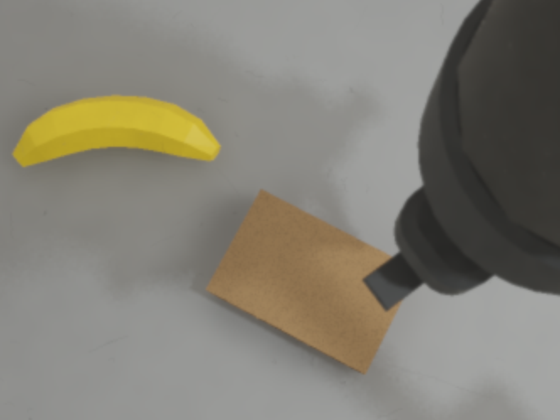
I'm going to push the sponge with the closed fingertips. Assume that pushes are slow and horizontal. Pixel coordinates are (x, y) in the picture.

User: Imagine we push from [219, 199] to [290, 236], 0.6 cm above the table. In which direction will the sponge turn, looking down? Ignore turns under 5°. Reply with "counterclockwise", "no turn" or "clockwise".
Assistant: clockwise
